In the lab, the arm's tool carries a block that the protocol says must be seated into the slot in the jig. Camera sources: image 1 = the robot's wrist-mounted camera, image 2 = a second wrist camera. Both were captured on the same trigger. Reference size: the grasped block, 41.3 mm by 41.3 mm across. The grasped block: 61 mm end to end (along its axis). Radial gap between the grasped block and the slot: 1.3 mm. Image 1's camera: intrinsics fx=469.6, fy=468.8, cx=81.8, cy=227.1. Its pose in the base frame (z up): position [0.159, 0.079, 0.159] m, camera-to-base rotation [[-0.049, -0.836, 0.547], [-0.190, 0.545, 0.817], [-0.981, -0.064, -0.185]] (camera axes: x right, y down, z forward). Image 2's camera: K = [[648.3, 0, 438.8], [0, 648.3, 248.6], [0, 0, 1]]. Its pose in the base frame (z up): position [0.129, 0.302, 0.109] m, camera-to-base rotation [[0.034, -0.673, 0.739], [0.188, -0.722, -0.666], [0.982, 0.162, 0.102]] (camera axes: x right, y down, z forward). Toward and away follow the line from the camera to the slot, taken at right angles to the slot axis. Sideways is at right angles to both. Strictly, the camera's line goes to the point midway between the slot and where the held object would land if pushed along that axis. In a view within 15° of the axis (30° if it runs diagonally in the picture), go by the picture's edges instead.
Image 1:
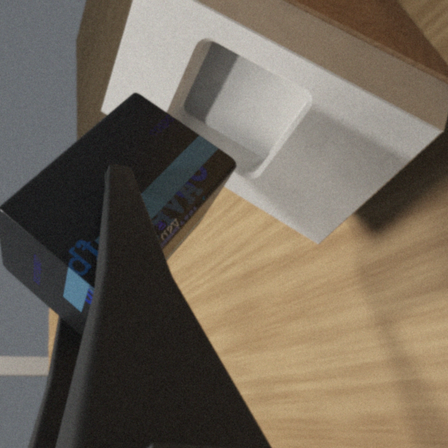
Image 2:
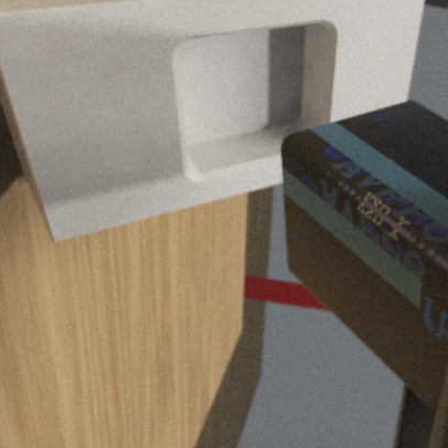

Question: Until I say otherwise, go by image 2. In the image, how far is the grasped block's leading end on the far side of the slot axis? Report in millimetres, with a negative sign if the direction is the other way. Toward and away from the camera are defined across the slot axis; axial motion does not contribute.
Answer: 3
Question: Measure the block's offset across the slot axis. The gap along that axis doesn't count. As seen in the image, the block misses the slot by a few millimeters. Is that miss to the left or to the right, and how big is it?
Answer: To the right, 5 mm
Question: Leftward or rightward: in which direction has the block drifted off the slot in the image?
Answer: Rightward
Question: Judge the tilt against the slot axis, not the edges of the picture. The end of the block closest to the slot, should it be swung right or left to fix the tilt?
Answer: It should be swung right.
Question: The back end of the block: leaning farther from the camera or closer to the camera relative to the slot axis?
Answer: Closer
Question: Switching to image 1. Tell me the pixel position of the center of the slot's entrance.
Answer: (229, 113)
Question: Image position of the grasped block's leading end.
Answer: (167, 163)
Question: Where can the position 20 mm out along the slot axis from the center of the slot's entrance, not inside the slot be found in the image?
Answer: (209, 138)
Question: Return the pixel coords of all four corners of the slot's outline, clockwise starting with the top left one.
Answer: (204, 38), (311, 97), (251, 178), (165, 126)
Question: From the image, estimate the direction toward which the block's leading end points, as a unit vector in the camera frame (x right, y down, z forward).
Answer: [0.65, -0.64, 0.41]
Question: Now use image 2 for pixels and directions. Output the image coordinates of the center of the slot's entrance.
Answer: (260, 103)
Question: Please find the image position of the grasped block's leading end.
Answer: (352, 187)
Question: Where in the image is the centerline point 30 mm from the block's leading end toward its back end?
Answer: (427, 243)
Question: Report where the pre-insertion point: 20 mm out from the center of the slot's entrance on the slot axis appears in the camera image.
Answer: (291, 142)
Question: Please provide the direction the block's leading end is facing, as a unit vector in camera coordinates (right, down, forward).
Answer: [-0.66, -0.50, 0.55]
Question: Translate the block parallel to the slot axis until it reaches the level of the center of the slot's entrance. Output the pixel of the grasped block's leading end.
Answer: (279, 100)
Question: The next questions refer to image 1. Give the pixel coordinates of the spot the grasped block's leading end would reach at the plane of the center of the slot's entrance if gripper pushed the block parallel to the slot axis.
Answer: (216, 106)
